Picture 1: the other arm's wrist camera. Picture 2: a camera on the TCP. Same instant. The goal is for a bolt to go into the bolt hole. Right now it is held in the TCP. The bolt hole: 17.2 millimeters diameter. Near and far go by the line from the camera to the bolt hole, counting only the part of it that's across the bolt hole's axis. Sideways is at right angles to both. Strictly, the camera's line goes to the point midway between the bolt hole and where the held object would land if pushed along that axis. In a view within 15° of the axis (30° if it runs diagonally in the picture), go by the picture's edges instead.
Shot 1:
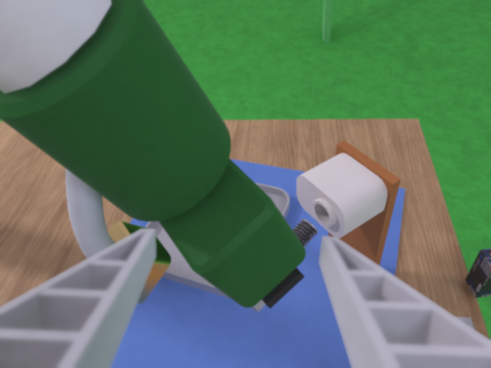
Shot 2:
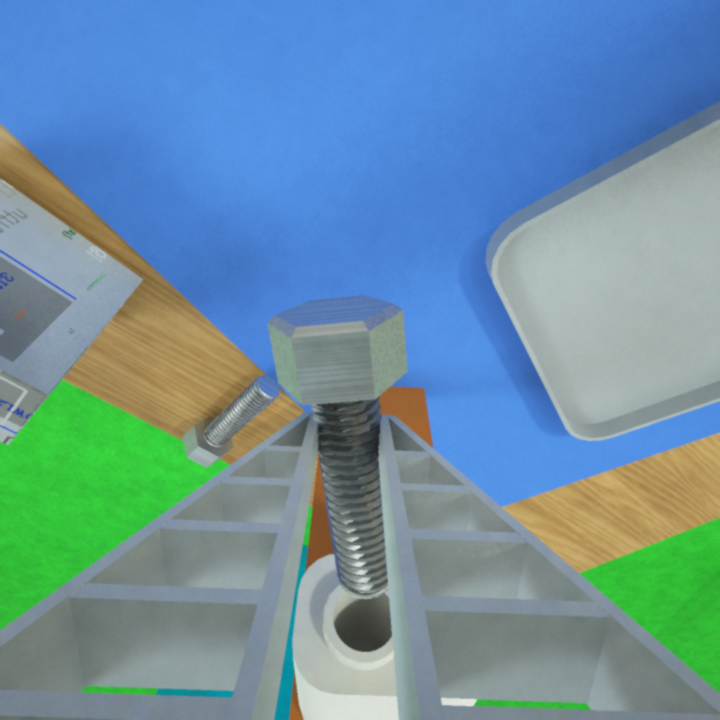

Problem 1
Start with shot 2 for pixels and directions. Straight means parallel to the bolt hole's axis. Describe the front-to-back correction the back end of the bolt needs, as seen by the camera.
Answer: Leaning toward the camera
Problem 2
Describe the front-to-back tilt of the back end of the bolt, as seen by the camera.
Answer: Leaning away from the camera
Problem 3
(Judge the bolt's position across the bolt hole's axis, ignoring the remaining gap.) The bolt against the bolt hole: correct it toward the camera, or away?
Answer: toward the camera
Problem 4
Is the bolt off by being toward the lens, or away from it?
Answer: Away from the lens, 5.8 mm.
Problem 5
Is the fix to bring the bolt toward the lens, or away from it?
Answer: Toward the lens, 5.8 mm.
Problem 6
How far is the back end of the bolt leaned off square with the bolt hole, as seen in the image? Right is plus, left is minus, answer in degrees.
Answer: -10°
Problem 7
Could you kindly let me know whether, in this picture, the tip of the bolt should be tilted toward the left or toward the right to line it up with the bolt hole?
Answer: The tip should be tilted toward the left.
